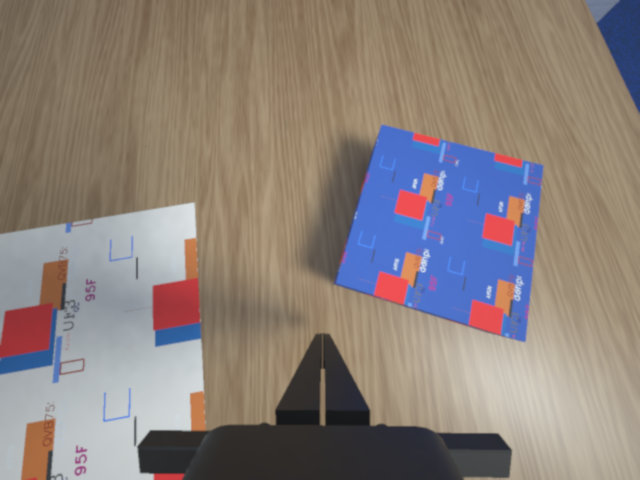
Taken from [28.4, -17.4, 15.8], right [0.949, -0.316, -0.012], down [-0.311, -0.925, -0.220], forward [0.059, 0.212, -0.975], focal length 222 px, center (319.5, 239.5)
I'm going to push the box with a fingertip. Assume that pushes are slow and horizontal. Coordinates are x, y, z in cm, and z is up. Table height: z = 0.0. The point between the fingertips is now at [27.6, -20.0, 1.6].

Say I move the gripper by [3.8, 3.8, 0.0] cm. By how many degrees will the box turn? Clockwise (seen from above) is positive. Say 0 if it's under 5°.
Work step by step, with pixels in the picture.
The push goes from [322, 336] to [360, 256].
In the picture, it goes mostly up.
The center of mass is at [433, 227].
The push's line passes left of the center of mass.
Pushing up, left of the center of mass, turns it clockwise.
Answer: 10

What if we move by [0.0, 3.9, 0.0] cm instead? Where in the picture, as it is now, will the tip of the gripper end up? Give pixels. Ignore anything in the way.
[303, 274]

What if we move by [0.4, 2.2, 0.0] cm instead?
[317, 297]
